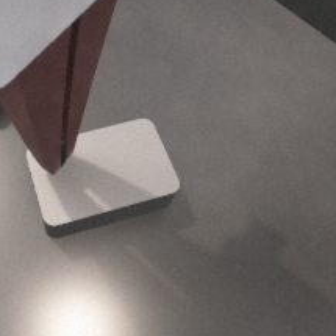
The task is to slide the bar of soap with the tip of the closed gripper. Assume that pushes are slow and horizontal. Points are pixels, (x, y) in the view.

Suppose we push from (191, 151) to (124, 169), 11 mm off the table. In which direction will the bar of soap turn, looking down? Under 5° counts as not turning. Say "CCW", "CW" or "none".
none

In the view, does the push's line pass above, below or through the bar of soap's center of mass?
Through it

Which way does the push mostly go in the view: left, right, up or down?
left
